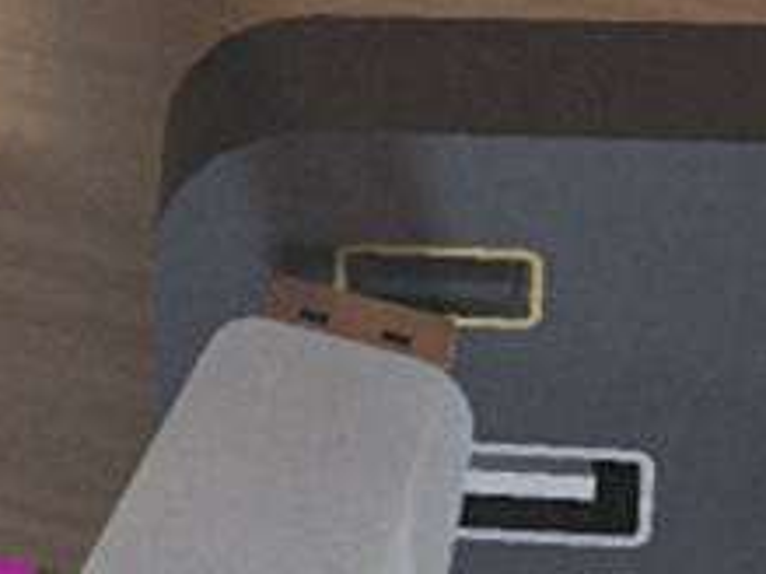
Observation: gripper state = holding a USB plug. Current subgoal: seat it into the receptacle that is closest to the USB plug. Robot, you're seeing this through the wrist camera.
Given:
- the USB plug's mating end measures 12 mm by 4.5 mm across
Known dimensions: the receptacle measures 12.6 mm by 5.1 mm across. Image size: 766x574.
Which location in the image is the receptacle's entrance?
(437, 285)
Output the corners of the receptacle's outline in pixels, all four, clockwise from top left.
(344, 251), (533, 257), (531, 320), (344, 312)
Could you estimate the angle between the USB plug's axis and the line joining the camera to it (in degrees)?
23°
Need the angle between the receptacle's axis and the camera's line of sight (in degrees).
40°
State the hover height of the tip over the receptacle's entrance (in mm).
3.3 mm
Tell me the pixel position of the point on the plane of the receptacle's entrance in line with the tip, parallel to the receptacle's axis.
(360, 294)
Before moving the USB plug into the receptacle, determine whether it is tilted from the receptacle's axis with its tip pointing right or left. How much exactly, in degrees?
right, 9°
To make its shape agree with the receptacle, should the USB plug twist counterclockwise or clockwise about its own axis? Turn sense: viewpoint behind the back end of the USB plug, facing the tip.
counterclockwise
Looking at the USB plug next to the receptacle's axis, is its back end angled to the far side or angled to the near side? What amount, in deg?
near side, 20°
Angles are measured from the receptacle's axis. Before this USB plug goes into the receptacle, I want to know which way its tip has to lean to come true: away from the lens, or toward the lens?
Toward the lens
